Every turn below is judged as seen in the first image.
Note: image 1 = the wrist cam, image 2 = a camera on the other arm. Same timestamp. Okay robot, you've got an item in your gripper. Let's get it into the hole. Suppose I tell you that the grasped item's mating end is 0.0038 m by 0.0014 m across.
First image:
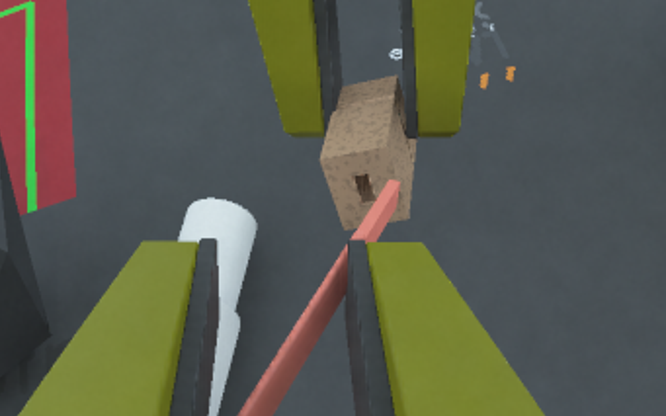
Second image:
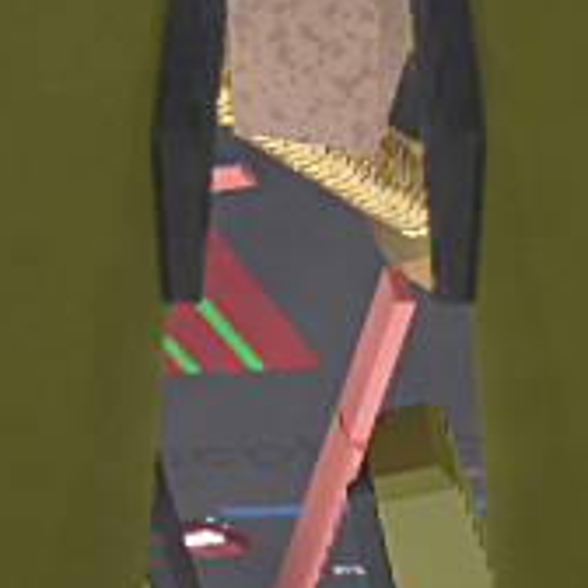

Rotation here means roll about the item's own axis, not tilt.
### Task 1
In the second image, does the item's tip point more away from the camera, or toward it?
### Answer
Toward
